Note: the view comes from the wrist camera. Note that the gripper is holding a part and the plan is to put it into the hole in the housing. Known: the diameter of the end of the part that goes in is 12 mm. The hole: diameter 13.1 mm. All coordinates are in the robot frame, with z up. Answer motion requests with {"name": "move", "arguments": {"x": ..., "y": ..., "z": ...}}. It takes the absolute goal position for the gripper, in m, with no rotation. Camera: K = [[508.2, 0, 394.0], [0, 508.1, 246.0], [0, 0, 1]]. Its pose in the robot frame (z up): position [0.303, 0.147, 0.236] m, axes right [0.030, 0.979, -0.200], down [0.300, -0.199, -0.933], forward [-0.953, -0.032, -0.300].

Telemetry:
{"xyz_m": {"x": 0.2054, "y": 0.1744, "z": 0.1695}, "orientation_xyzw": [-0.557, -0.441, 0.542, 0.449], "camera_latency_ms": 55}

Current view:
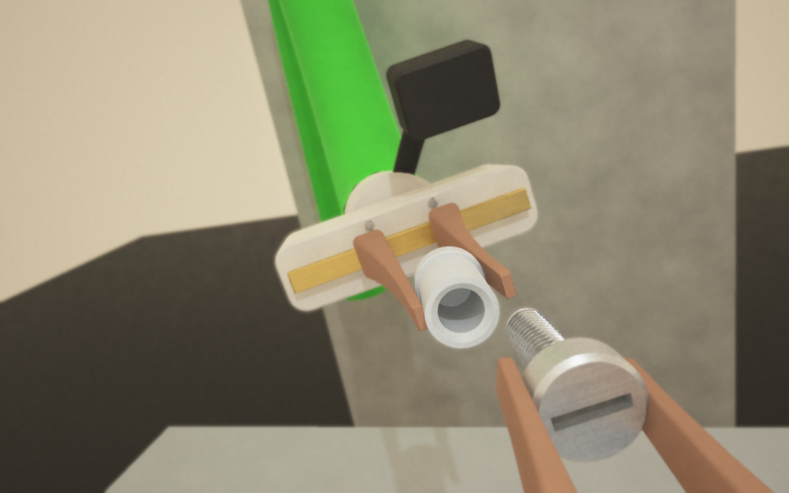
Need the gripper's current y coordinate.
0.1744
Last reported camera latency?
55 ms
